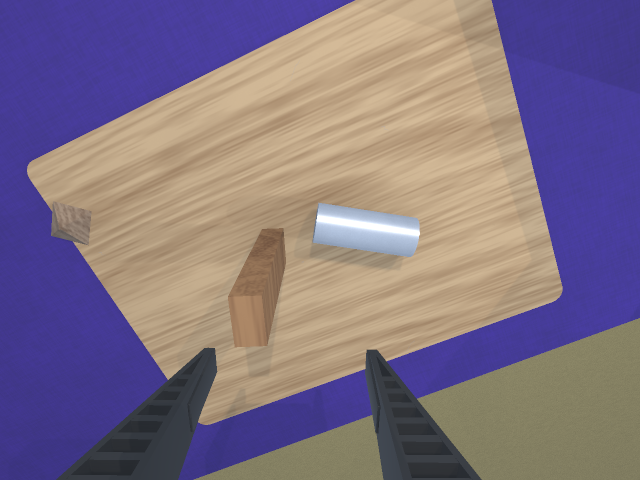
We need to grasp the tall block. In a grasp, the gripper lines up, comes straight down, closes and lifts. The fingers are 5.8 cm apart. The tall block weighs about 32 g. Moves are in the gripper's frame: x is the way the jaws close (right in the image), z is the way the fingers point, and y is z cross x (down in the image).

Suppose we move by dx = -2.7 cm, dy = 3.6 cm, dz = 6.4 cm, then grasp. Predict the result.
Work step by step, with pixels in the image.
Open fingertips: [204, 342] and [303, 343]
Their height above the table: 8.8 cm
Way in: clear.
Between the pads: nothing. They close 0.8 cm to the side of it.
Answer: The fingers miss it, and close on air.
